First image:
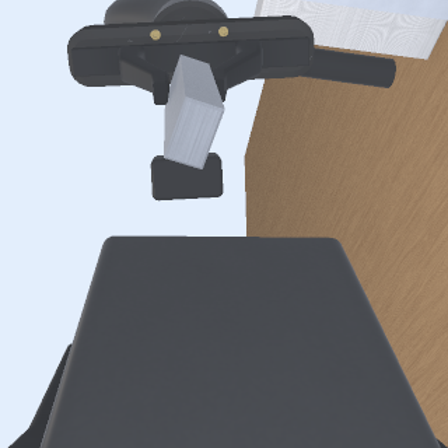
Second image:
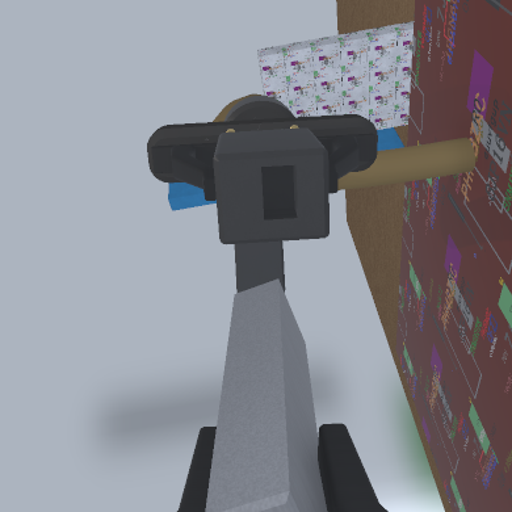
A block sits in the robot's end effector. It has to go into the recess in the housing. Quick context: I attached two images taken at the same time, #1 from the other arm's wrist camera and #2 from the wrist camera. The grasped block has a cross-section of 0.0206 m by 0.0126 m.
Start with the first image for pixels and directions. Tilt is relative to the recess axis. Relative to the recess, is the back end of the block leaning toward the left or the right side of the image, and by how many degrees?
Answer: Toward the left side, 3 degrees

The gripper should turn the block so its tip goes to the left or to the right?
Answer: So the tip goes to the left.

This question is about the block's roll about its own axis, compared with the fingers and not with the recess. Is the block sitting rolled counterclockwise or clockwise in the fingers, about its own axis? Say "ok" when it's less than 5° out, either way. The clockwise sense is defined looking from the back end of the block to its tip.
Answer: counterclockwise

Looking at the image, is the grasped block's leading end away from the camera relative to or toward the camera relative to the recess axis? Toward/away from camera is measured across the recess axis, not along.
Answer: toward

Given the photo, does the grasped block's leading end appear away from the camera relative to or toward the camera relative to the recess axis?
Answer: toward

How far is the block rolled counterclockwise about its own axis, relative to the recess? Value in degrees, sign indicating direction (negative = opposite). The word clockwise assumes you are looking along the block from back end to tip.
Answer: +18

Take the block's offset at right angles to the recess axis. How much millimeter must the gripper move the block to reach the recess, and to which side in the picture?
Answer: 6.9 mm to the right

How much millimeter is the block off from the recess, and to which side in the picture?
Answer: 6.9 mm to the left
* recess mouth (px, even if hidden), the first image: [233, 323]
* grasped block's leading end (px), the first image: [194, 134]
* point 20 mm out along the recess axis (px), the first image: [227, 265]
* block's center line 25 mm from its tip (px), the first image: [190, 111]
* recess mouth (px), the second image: [279, 192]
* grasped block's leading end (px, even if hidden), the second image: [270, 317]
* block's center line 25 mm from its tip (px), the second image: [271, 373]
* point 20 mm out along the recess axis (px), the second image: [284, 208]
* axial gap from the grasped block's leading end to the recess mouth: 63.9 mm
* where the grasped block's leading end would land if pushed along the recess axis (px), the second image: [261, 234]
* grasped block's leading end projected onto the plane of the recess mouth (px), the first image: [193, 250]
